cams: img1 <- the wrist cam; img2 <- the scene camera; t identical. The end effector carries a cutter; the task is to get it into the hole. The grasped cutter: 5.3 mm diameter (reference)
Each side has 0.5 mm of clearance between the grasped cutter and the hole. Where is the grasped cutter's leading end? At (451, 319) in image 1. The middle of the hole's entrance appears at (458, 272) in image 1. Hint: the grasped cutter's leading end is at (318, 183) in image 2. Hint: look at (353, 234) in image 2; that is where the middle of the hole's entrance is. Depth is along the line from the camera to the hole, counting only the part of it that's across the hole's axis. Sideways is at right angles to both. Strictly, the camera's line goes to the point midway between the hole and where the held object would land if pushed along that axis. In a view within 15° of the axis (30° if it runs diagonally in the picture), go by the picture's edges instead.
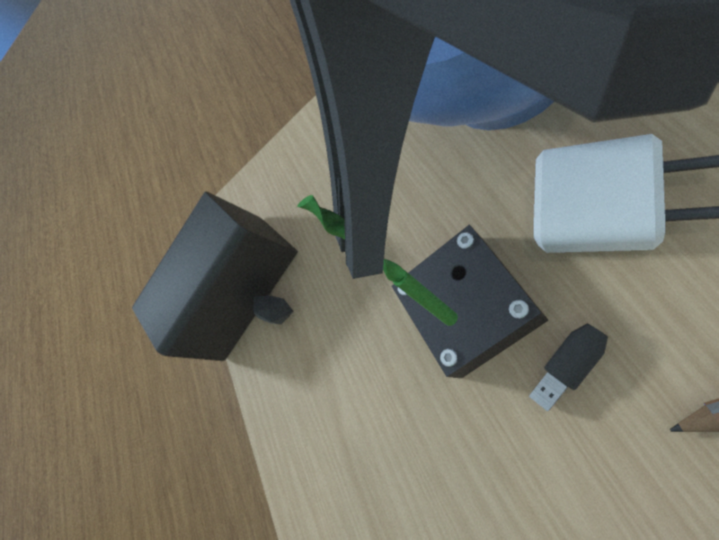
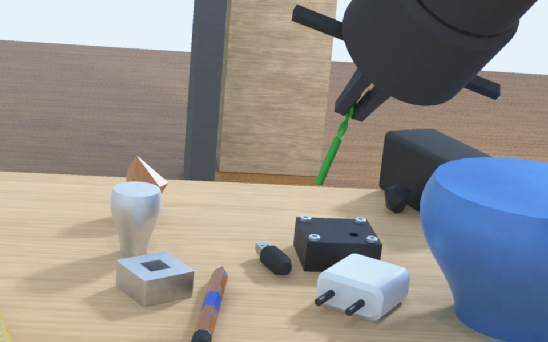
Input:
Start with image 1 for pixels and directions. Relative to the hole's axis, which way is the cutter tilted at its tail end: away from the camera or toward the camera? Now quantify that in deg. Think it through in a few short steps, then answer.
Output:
Leading end at (451, 319)
50 mm back along its center line: (360, 245)
If it were straight, that would be at (381, 288)
The difference has a component of 44.7 px away from the camera
At about 3.27 px/mm, that's 44.7 / 3.27 = 13.7 mm
Its tail end leans asin(13.7 / 50) = 16° that way, so its leading end points toward the camera
Final answer: Away, 16°
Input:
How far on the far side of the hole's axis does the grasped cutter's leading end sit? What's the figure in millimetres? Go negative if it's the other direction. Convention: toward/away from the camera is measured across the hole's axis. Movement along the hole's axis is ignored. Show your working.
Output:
Image 1: leading end at (451, 319), hole at (458, 272)
Image 2: leading end at (318, 183), hole at (353, 234)
Let g be the gap along the axis, d the offset away from image 1's camera, and s the offset downward in image 1
s ≈ 16.4 mm
In image 1 it looks -7.6 mm out along the axis: 0.4 g + 0.91 d - 0.1 s = -7.6
In image 2 it looks 28.7 mm out along the axis: 0.94 g + 0.21 d + 0.28 s = 28.7
Solving: g = 30.1 mm, d = -19.8 mm
Final answer: -19.8
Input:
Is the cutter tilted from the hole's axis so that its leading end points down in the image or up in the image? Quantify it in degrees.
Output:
Down, 7°
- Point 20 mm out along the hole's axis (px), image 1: (441, 260)
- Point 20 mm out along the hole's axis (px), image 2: (357, 204)
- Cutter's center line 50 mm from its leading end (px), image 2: (350, 111)
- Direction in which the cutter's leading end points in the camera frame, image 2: [-0.38, 0.89, 0.24]
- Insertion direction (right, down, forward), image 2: [-0.09, 0.95, 0.30]
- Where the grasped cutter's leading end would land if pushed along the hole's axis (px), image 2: (313, 228)
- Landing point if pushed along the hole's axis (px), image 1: (477, 330)
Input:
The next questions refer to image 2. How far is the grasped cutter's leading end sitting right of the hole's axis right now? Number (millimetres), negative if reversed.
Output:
-25.5
